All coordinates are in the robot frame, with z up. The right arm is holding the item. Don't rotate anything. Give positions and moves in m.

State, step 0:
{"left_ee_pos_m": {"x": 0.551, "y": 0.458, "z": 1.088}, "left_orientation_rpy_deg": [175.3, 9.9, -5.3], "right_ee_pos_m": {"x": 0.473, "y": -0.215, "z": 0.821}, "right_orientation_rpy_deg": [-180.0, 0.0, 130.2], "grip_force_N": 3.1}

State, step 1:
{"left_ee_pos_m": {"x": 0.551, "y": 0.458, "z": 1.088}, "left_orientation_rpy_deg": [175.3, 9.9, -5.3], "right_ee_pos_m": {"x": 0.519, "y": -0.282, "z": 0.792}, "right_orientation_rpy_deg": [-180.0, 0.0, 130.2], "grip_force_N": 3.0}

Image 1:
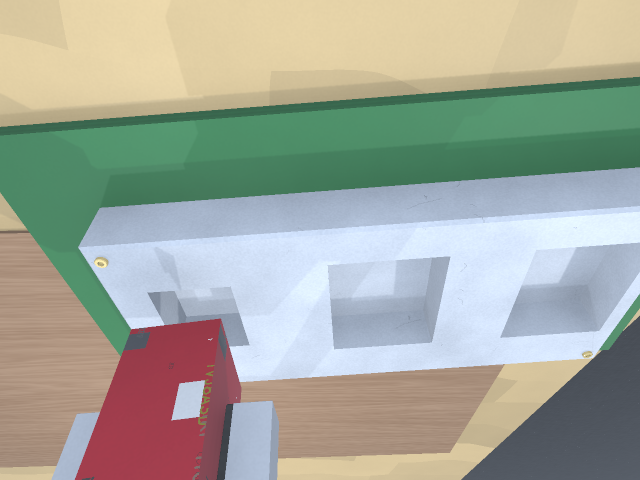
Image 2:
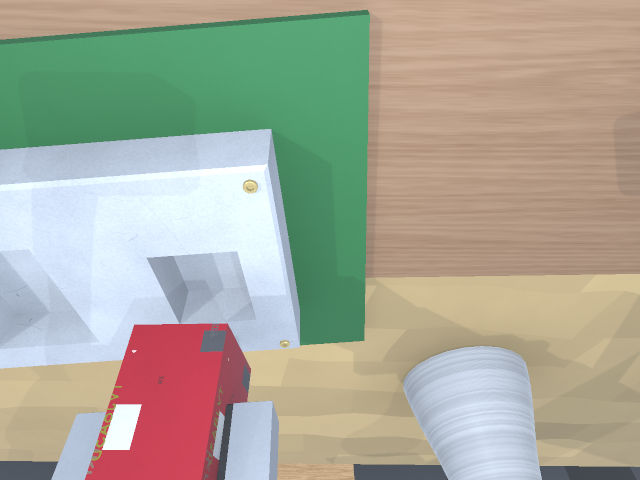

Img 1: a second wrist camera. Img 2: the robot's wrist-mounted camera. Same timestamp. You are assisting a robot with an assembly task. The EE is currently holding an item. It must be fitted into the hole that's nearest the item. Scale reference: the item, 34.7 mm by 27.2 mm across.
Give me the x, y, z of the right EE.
{"x": 0.519, "y": -0.282, "z": 0.792}
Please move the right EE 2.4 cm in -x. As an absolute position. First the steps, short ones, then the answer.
Now at {"x": 0.519, "y": -0.282, "z": 0.792}
Move by {"x": -0.024, "y": 0.000, "z": 0.000}
x: 0.519 - 0.024 = 0.495
y: -0.282 + 0.000 = -0.282
z: 0.792 + 0.000 = 0.792
Final answer: {"x": 0.495, "y": -0.282, "z": 0.792}
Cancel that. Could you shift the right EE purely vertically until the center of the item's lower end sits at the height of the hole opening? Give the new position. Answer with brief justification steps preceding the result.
Now at {"x": 0.519, "y": -0.282, "z": 0.792}
Move by {"x": 0.000, "y": 0.000, "z": -0.019}
x: 0.519 + 0.000 = 0.519
y: -0.282 + 0.000 = -0.282
z: 0.792 - 0.019 = 0.773
Final answer: {"x": 0.519, "y": -0.282, "z": 0.773}
